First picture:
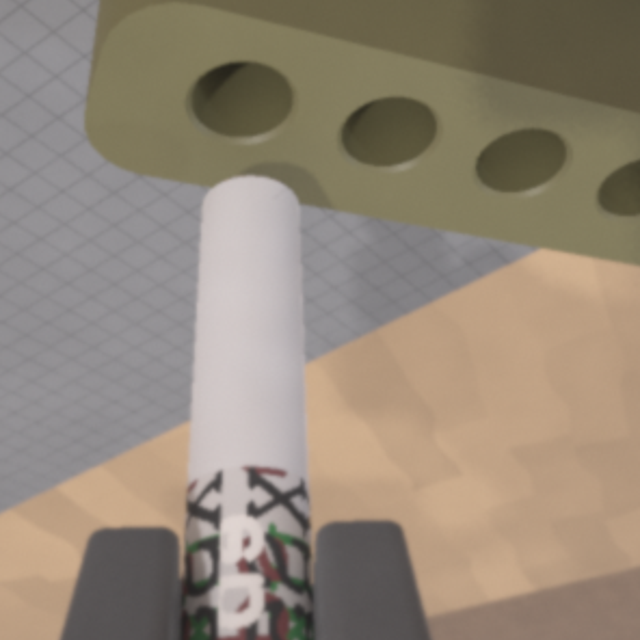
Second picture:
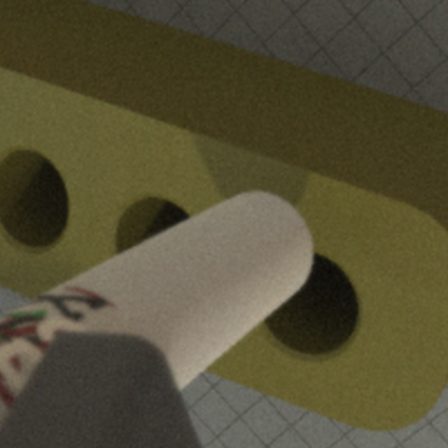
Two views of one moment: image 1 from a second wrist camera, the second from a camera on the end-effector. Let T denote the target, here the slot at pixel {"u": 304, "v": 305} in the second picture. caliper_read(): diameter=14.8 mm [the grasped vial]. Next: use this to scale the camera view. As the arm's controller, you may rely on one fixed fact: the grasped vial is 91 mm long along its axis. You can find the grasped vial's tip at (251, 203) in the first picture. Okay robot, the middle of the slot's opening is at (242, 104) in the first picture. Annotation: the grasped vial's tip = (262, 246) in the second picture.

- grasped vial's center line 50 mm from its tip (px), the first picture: (248, 529)
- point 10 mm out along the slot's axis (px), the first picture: (244, 150)
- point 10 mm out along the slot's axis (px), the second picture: (277, 330)
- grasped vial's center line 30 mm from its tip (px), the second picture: (158, 315)
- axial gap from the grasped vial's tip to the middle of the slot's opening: 10 mm
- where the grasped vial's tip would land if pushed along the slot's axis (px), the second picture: (291, 226)
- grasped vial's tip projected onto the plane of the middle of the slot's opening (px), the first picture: (248, 157)
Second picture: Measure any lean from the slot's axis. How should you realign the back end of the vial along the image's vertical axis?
Tilt it down
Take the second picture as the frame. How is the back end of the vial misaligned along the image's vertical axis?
Tilted up
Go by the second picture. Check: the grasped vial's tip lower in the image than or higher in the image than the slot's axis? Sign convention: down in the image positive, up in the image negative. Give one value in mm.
-12
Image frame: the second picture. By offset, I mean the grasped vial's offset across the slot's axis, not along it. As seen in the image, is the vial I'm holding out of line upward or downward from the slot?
upward
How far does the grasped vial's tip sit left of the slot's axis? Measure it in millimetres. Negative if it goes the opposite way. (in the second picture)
1
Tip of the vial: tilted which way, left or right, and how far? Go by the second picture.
2.5° to the left
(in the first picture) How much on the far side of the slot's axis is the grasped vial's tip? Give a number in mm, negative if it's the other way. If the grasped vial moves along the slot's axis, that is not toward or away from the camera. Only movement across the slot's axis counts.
12
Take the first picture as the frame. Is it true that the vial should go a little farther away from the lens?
No
